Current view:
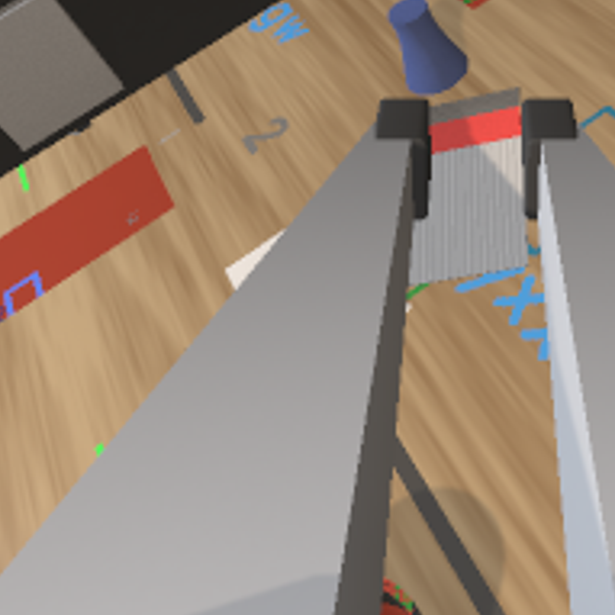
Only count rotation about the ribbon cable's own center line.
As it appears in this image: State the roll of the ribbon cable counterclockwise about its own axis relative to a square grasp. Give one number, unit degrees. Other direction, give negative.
19

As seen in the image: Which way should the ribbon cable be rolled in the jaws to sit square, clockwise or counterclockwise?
clockwise
